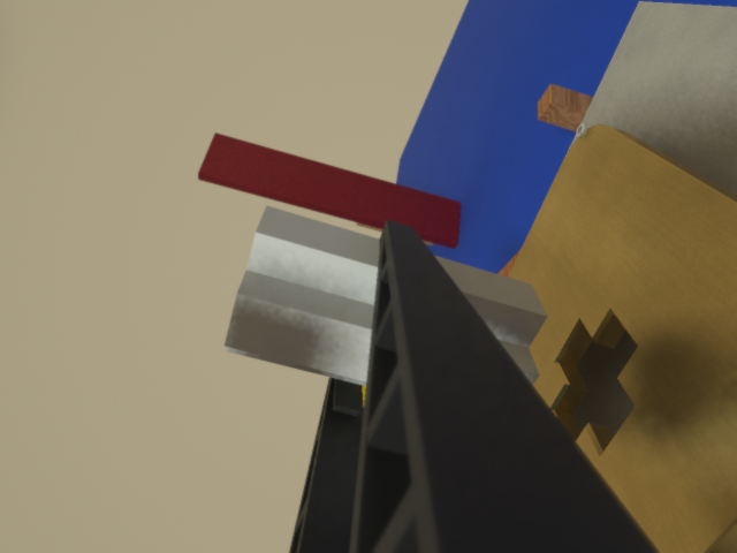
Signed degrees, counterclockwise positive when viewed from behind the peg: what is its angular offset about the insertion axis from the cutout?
-2
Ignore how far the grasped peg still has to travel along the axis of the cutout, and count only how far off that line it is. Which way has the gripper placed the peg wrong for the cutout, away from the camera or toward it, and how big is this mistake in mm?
Away from the camera, 4.3 mm.
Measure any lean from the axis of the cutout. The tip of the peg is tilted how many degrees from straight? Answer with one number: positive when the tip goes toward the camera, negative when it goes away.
-2°
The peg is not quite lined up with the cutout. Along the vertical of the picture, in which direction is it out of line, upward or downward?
Upward
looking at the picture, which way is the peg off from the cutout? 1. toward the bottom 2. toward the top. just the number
2
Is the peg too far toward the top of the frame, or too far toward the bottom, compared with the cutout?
Too far toward the top
